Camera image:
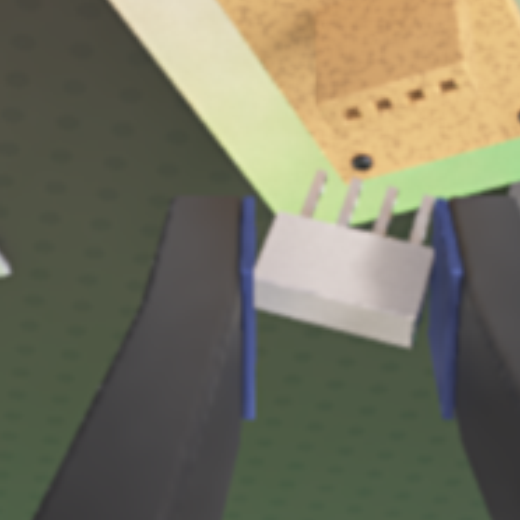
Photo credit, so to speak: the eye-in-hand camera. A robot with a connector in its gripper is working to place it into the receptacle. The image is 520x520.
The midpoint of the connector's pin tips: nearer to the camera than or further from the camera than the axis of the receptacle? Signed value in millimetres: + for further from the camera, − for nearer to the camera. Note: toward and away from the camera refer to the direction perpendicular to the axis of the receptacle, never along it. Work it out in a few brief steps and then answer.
Leading end at (375, 186), receptacle at (398, 101)
Gap along the axis ≈ 16.6 mm
Pushed straight in, it lands at (369, 94)
Its miss has a component of 9.1 px nearer to the camera
Scale that way ≈ 4.36 px/mm
Offset = 9.1 / 4.36 = 2.1 mm
Answer: -2.1
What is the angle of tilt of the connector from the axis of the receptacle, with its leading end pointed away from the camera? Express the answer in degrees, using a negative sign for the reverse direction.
+9
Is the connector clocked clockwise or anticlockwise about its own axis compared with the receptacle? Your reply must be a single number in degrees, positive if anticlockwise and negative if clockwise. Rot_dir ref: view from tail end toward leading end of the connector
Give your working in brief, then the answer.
Across its leading end, its midline runs from (317, 172) to (434, 200)
Matched to the receptacle, that would run from (321, 191) to (430, 181)
So it's rolled about 25° clockwise
Answer: -25
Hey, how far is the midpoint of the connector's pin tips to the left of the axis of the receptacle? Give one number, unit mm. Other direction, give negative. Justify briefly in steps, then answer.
Leading end at (375, 186), receptacle at (398, 101)
Gap along the axis ≈ 16.6 mm
Pushed straight in, it lands at (369, 94)
Its miss has a component of 29.0 px to the left
Scale that way ≈ 6.77 px/mm
Offset = 29.0 / 6.77 = 4.3 mm
Answer: +4.3
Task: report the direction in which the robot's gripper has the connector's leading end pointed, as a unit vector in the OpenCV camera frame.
[0.30, -0.56, 0.77]
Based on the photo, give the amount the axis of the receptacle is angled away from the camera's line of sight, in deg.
50 degrees
